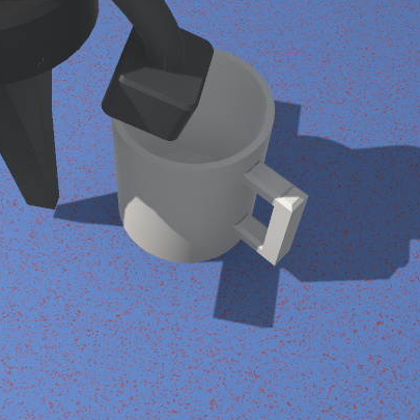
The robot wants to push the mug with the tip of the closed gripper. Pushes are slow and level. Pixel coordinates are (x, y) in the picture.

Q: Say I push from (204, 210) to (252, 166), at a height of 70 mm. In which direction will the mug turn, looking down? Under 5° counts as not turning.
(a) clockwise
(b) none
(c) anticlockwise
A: c
